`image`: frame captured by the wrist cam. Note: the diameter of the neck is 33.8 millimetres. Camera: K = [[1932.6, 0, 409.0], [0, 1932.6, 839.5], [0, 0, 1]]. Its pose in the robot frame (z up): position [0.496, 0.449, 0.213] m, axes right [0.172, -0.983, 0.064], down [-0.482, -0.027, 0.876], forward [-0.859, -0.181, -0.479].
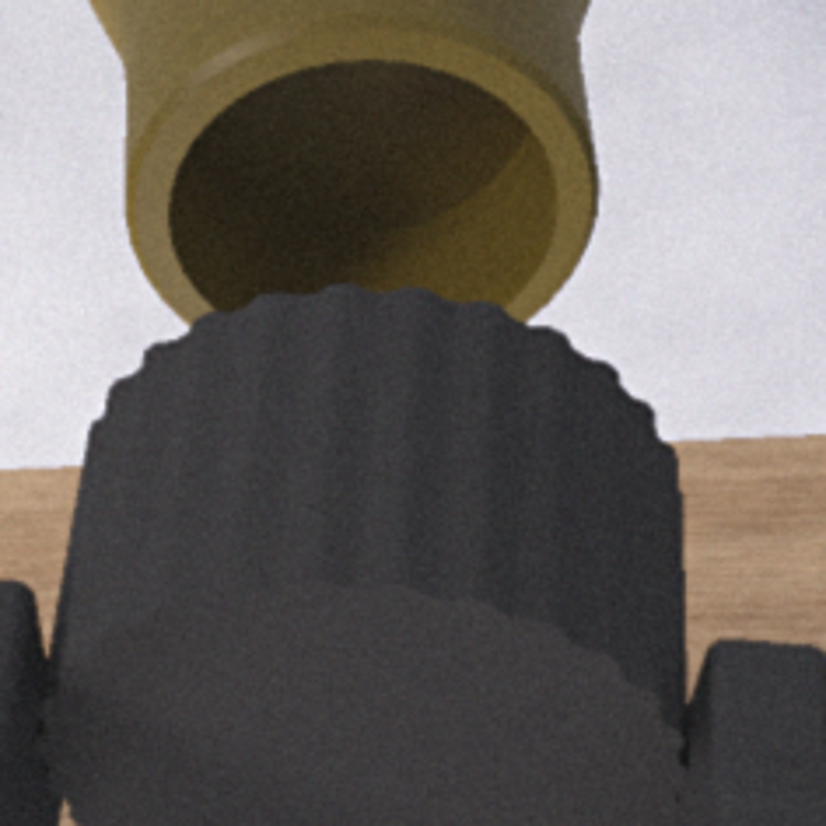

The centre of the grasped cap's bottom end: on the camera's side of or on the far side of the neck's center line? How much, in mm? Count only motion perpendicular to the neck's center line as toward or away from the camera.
2.4 mm to the far side
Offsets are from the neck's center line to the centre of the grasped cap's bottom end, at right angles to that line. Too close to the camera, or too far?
Too far.
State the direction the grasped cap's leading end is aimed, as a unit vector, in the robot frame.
[0.00, -0.12, -0.99]
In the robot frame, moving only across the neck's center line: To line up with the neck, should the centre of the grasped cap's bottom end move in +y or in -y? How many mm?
0.3 mm +y
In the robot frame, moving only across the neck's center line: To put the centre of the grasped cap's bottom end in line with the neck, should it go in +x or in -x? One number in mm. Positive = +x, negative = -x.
2.3
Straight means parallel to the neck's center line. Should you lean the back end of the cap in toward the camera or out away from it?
away
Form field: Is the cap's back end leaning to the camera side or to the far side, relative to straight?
The back end leans 2° to the camera side.
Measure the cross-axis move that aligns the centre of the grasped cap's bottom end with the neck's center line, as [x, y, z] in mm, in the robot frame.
[2.3, 0.3, 0.0]
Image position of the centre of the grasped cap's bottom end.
(382, 507)
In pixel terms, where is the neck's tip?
(364, 222)
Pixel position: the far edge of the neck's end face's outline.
(375, 378)
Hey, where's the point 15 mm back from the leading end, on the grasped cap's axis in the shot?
(368, 694)
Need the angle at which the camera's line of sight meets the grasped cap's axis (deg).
50
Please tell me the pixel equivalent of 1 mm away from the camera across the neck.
10.7
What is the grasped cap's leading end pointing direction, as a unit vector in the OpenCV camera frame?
[0.05, -0.86, 0.50]
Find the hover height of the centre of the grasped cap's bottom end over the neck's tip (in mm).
23.6
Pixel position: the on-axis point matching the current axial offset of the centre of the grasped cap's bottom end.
(383, 484)
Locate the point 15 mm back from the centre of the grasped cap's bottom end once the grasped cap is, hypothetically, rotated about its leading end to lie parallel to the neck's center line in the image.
(396, 697)
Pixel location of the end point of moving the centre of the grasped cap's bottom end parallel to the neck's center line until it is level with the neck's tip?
(363, 247)
